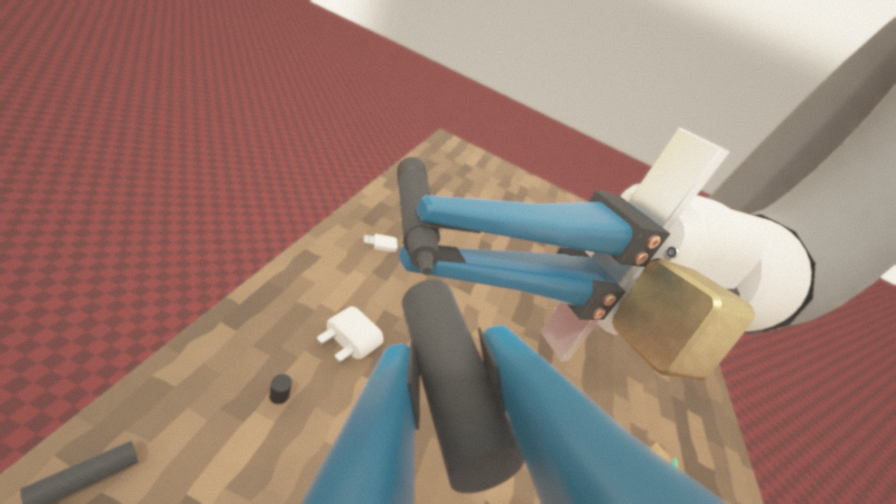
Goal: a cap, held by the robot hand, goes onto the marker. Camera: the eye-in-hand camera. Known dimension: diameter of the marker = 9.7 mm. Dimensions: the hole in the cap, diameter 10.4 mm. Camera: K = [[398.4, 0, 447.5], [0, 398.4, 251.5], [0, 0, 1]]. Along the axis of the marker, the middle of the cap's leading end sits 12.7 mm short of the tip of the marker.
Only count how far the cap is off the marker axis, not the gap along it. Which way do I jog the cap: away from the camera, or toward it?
away
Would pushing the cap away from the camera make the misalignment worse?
No
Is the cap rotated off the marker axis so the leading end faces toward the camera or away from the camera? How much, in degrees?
0°
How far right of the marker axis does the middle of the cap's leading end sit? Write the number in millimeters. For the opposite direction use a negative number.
-1
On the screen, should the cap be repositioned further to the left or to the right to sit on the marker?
It should be repositioned further to the right.
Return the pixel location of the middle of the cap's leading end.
[427, 299]
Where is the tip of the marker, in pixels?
[427, 271]
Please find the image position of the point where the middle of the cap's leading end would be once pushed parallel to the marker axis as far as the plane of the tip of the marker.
[422, 269]
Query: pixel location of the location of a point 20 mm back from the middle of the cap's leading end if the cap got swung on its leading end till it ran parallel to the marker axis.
[436, 360]
